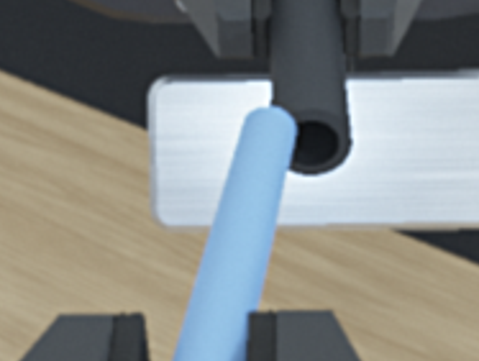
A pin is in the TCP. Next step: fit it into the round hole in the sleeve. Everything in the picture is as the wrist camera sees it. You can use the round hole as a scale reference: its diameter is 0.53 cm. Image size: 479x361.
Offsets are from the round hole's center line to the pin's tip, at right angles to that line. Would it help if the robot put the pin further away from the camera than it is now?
Yes
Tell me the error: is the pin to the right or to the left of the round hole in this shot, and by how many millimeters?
To the left, 4 millimeters
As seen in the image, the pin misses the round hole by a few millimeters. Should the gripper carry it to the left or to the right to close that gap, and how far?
To the right, 4 mm
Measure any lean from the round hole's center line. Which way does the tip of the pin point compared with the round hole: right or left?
Right
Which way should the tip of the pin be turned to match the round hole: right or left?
Left
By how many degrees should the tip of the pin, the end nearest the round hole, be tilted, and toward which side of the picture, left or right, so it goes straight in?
8° to the left
